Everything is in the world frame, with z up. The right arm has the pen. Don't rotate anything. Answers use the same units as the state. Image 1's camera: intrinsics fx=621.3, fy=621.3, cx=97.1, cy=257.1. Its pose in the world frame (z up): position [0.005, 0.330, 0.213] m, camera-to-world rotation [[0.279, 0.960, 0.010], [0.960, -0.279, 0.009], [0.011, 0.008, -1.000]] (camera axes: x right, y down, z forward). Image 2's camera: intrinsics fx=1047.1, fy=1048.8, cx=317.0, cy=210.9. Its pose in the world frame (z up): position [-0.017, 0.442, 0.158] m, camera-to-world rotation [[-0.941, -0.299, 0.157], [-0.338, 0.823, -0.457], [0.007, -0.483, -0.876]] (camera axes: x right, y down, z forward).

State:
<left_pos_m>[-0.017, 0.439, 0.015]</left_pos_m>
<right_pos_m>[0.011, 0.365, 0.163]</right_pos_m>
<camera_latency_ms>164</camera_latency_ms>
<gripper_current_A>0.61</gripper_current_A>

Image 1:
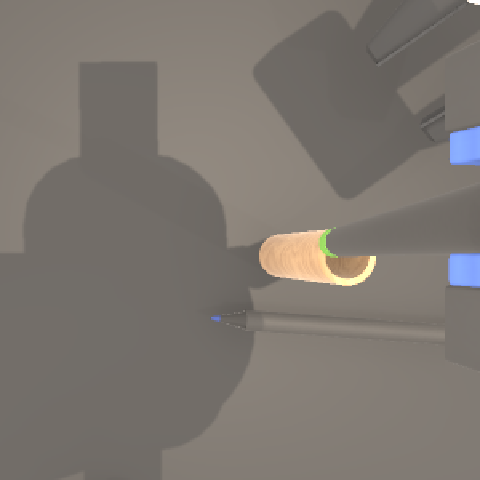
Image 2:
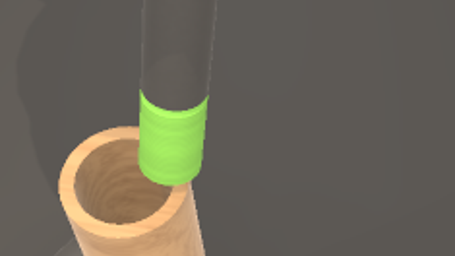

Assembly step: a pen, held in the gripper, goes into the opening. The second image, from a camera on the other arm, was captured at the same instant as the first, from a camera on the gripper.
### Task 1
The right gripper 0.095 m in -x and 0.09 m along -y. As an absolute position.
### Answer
[-0.084, 0.275, 0.163]
